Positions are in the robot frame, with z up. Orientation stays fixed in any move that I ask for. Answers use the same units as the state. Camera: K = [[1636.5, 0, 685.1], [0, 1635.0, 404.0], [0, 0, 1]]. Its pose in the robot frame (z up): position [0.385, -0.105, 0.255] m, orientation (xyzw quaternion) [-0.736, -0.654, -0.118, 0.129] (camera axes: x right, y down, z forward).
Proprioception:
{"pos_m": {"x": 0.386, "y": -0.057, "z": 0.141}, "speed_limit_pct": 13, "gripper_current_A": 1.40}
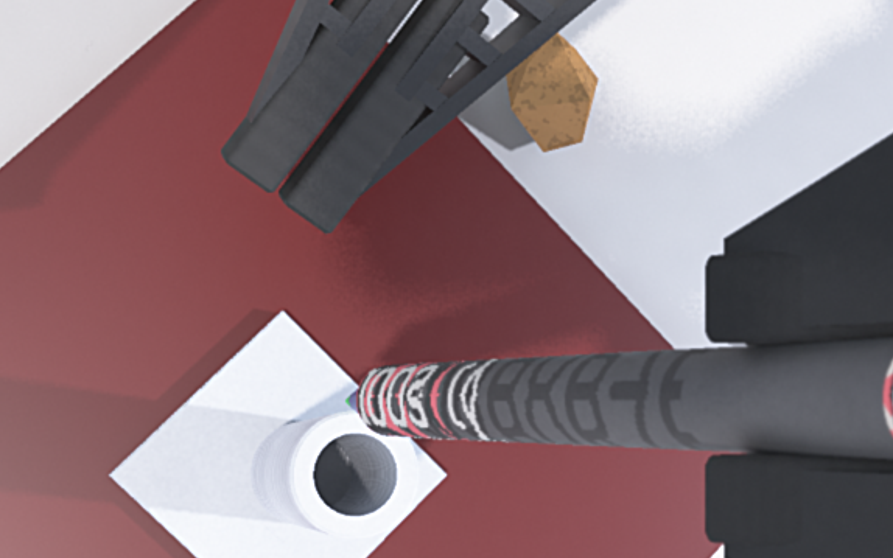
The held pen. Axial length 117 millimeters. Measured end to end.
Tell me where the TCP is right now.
{"x": 0.386, "y": -0.057, "z": 0.141}

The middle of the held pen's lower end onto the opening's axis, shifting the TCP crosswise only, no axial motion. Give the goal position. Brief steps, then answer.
Now at {"x": 0.386, "y": -0.057, "z": 0.141}
Move by {"x": 0.009, "y": 0.000, "z": 0.000}
x: 0.386 + 0.009 = 0.395
y: -0.057 + 0.000 = -0.057
z: 0.141 + 0.000 = 0.141
Final answer: {"x": 0.395, "y": -0.057, "z": 0.141}

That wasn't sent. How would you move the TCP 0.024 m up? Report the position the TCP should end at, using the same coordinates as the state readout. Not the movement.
{"x": 0.386, "y": -0.057, "z": 0.165}
